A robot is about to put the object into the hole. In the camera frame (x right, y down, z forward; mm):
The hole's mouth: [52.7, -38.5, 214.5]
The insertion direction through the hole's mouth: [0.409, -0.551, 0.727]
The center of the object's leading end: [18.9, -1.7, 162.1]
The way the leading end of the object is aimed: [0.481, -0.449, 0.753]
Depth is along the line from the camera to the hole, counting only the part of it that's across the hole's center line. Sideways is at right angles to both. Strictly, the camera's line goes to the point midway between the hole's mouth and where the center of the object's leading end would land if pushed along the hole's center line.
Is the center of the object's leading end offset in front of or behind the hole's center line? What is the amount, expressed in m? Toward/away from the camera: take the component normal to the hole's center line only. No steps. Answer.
0.0006 m in front
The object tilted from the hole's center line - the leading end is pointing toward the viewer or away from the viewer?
away
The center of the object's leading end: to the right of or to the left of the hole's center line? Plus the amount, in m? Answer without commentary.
0.0051 m left
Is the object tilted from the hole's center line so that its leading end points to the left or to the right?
right
